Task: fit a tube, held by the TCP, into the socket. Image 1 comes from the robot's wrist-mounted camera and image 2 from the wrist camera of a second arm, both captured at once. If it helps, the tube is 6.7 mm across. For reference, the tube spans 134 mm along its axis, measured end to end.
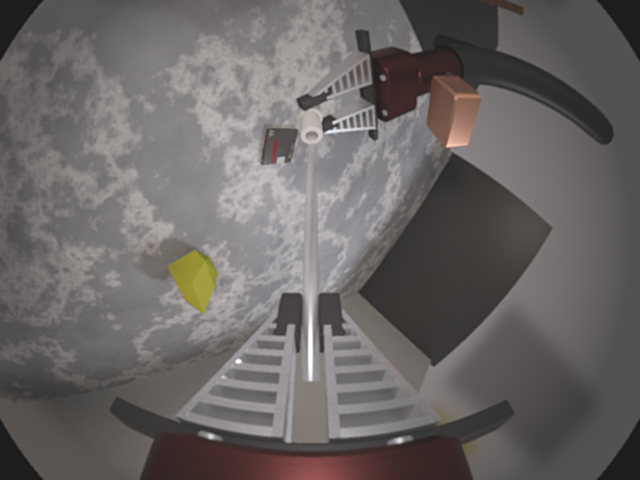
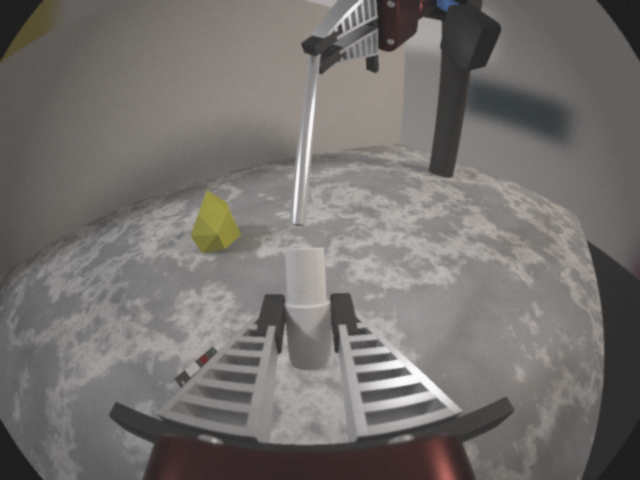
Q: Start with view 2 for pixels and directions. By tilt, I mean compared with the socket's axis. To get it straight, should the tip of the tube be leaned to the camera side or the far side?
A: Lean it 2.5° to the far side.

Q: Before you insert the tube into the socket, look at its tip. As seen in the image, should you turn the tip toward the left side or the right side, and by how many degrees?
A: The right side, 6.1 degrees

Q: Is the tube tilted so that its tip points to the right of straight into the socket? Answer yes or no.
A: no

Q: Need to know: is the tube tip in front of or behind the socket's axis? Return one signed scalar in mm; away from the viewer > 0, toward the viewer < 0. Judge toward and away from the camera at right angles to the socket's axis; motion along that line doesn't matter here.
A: +0.7
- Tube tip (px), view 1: [312, 147]
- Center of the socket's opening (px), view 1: [311, 136]
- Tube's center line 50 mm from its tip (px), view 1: [311, 204]
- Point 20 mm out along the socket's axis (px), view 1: [313, 155]
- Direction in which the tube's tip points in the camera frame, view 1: [-0.01, -0.86, 0.51]
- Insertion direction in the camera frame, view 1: [-0.08, -0.90, 0.43]
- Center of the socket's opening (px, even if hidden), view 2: [304, 248]
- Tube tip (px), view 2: [298, 225]
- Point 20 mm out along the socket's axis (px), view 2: [302, 199]
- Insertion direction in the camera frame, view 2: [0.05, 1.00, -0.07]
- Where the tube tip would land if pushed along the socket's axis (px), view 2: [299, 249]
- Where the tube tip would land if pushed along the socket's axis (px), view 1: [311, 138]

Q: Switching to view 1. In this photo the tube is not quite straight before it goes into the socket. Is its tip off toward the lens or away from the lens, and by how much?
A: Away from the lens, 5.4°

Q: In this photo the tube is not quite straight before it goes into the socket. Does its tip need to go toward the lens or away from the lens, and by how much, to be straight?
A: Toward the lens, 5.4°
